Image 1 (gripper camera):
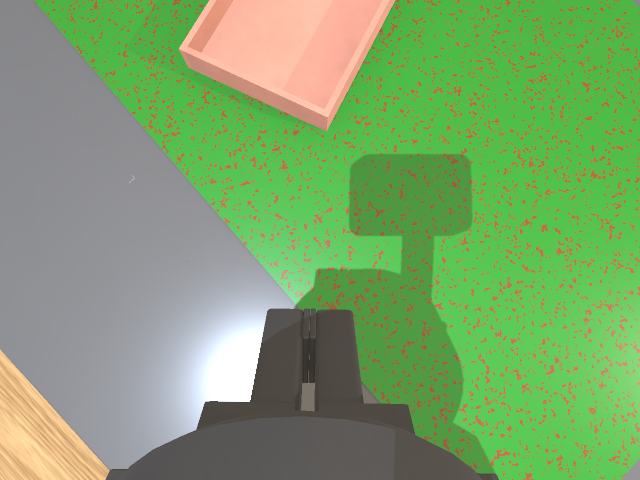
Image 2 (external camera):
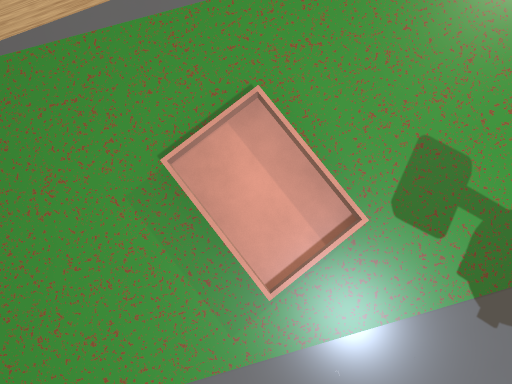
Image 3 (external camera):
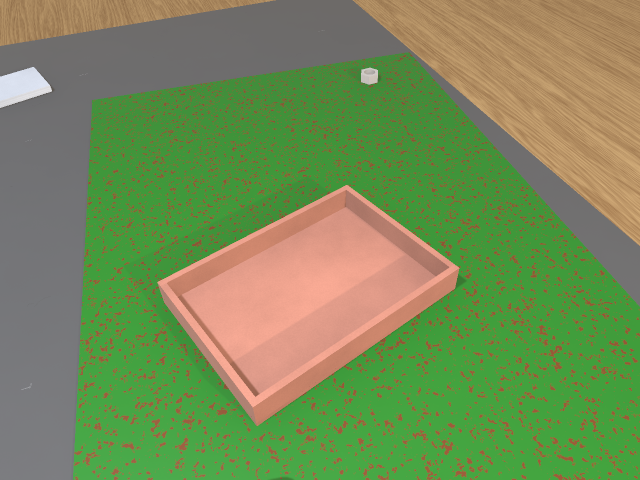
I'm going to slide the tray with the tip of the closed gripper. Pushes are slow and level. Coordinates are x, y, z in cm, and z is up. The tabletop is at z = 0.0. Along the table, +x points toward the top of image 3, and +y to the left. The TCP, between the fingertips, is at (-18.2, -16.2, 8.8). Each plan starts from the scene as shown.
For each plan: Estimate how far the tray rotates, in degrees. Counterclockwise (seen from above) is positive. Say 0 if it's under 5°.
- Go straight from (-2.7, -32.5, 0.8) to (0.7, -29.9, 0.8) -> 17
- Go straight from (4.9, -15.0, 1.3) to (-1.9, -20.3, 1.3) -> 33
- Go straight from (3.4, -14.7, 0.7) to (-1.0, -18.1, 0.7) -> 21
